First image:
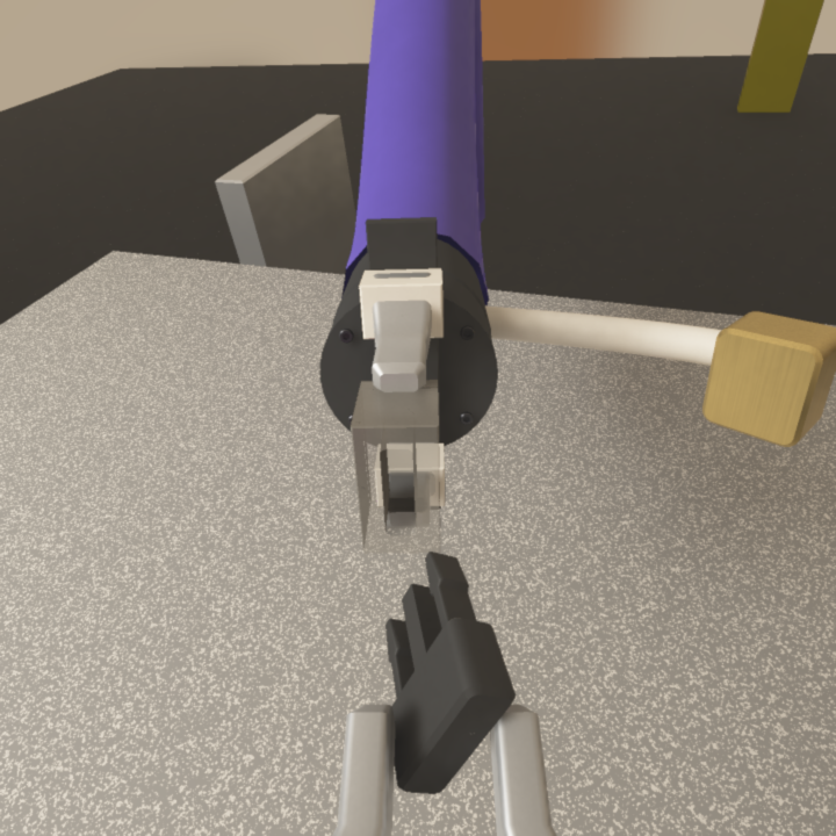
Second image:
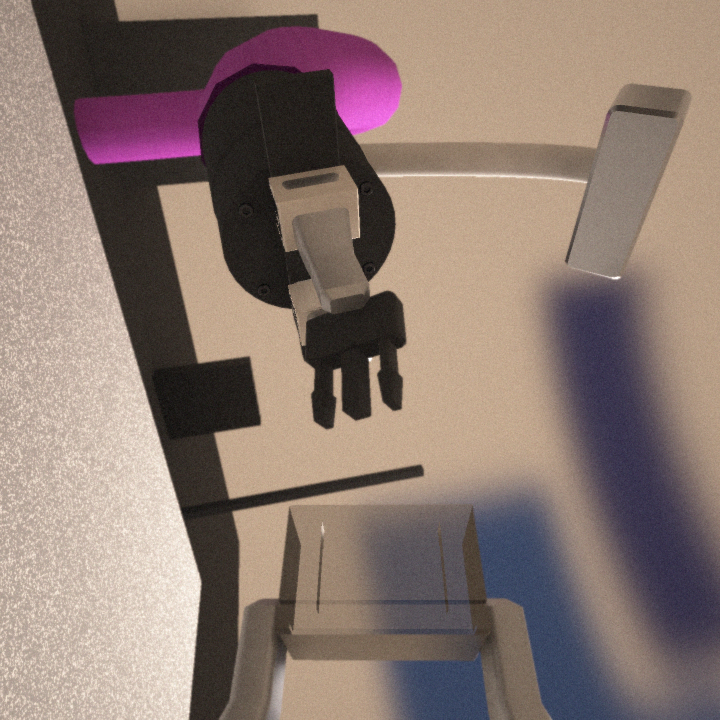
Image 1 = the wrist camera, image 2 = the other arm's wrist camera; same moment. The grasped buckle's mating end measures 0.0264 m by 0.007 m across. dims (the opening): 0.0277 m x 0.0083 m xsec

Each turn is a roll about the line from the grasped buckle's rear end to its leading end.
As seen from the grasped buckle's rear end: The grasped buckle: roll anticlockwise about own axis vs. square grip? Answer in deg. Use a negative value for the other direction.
-27
